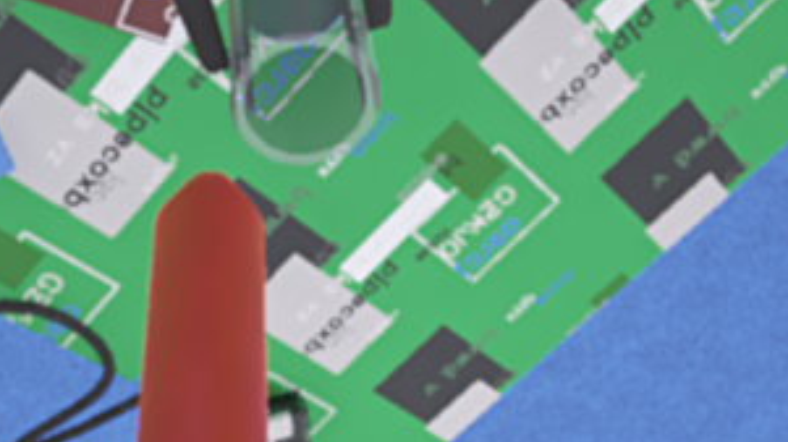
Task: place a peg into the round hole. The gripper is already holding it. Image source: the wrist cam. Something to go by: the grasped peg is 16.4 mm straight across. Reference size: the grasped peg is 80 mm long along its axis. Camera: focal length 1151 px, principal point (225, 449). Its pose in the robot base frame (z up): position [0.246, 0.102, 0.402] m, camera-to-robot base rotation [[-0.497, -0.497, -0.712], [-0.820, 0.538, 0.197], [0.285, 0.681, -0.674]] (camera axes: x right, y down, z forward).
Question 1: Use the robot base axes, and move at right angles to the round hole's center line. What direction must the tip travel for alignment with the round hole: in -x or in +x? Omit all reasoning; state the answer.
-x

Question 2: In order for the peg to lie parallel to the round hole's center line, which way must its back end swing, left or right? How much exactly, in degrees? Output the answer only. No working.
1° right

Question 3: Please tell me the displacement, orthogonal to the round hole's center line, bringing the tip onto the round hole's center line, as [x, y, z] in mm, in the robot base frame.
[-5.3, -14.3, 4.5]

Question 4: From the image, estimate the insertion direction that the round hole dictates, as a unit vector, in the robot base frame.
[-0.10, -0.26, -0.96]

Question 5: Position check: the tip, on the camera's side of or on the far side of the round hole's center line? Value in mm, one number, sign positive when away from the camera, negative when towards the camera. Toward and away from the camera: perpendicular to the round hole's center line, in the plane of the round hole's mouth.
1.8

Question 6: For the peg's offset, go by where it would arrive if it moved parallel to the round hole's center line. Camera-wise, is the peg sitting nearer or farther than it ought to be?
farther

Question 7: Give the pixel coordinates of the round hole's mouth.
(305, 102)

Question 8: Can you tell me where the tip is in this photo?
(210, 192)

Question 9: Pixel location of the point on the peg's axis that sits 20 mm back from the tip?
(207, 276)

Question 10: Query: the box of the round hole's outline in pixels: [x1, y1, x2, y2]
[244, 46, 366, 154]

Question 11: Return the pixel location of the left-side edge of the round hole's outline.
(244, 106)

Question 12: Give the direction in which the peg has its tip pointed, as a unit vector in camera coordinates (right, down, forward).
[0.01, -0.75, 0.67]

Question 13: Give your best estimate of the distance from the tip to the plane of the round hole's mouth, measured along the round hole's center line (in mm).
20.8

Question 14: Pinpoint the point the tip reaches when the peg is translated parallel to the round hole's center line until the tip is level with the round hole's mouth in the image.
(210, 117)

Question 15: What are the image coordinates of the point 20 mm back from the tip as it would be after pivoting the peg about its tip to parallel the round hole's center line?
(210, 276)

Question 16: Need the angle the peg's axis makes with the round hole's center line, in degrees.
1
